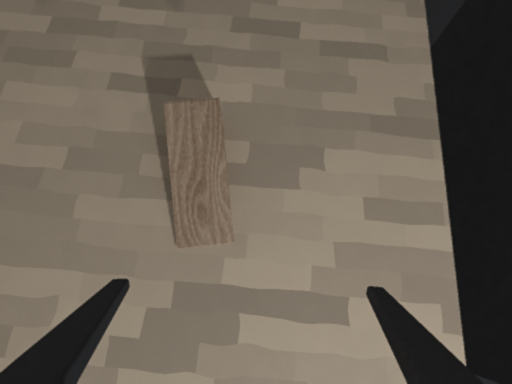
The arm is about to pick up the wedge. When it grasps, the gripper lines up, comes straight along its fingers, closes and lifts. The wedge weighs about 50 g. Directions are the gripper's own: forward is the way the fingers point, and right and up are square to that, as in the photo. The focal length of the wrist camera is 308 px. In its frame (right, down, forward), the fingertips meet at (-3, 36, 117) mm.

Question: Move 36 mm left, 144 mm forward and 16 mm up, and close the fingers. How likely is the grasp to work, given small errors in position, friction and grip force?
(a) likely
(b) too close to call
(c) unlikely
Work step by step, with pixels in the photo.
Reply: Open fingertips: (151, 148) and (264, 152)
Their height above the table: 18 mm
Way in: clear.
The fingers overlap it by 7 mm from their tips.
Width at the pads: 44 mm
Once gripped, the pads press on it about 5° from head-on.
Weight: about 50 g
Center of mass: (198, 157)
The pads can hold that.
Answer: a
